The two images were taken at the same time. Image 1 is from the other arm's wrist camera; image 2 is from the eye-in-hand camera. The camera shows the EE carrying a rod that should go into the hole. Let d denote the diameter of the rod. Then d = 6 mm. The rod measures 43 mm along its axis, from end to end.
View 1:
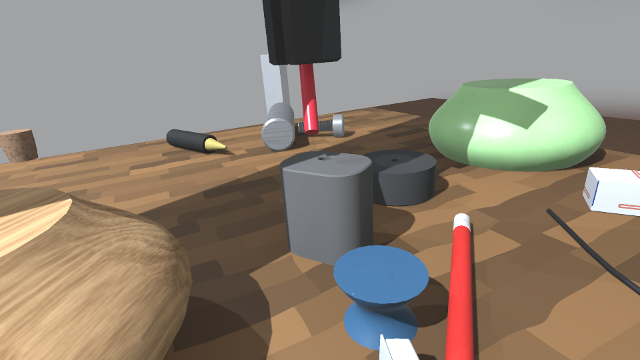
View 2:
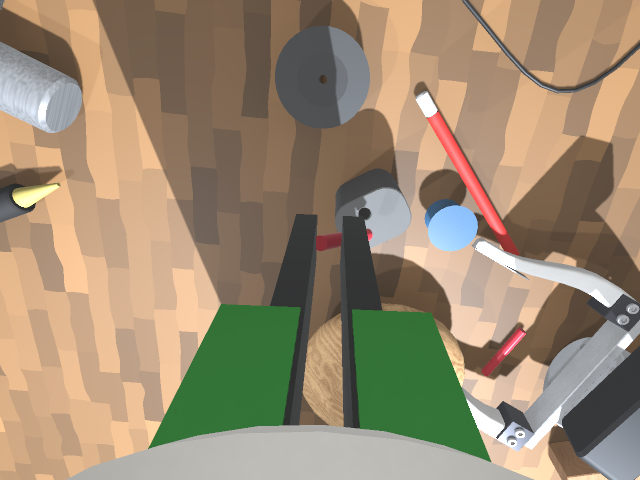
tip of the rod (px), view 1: x=312, y=132
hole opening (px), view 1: x=325, y=157
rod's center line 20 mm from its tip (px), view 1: x=308, y=87
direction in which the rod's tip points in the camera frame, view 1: [0.09, 0.97, -0.22]
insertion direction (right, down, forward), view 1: [0.07, 0.93, 0.36]
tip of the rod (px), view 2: x=366, y=234
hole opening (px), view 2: x=364, y=213
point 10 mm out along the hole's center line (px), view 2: x=366, y=220
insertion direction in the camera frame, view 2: [0.01, -0.39, 0.92]
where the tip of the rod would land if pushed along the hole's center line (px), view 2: x=365, y=225
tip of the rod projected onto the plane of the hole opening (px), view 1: x=314, y=160
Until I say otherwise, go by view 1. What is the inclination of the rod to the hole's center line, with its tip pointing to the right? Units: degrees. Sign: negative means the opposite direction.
1
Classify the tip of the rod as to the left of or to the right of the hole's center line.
left
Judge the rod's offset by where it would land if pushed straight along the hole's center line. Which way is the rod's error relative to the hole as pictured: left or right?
Left
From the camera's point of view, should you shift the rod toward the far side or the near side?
The far side
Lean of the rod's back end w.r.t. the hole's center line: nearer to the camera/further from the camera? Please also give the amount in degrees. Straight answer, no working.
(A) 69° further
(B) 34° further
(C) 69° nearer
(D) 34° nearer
B
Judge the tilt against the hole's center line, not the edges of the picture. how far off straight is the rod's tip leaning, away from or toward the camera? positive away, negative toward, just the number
-34°
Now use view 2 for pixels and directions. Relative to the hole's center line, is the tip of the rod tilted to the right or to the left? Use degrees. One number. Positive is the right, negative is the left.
24
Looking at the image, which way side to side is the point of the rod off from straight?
Right
